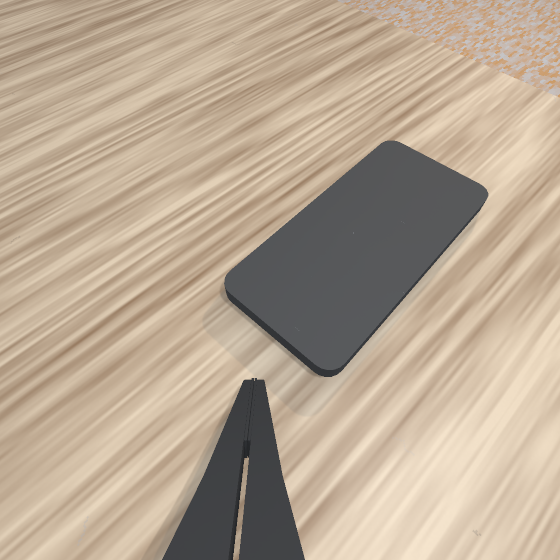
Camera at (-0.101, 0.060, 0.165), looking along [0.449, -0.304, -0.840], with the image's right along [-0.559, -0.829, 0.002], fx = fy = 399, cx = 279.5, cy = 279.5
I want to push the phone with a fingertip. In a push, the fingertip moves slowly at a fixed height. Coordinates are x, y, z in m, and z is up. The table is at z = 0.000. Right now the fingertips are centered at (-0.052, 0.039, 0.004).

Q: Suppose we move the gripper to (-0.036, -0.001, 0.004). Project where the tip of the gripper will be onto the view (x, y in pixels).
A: (310, 308)

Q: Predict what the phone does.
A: It slides along with almost no turn.
